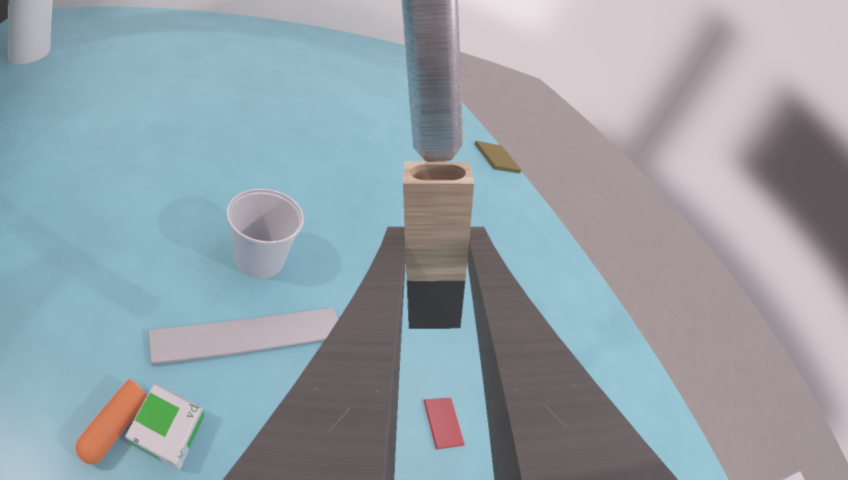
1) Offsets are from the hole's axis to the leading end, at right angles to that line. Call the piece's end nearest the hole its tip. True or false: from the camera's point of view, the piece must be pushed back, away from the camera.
False
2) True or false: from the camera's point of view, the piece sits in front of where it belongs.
False
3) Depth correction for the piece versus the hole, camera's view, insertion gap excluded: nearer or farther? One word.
nearer
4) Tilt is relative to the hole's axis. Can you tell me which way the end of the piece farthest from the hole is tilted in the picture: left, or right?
Left
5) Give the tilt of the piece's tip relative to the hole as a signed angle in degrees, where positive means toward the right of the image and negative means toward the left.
+4°
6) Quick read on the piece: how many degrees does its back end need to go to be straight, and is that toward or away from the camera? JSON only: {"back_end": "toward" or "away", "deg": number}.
{"back_end": "toward", "deg": 4}
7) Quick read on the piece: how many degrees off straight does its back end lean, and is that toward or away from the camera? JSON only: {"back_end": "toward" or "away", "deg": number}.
{"back_end": "away", "deg": 4}
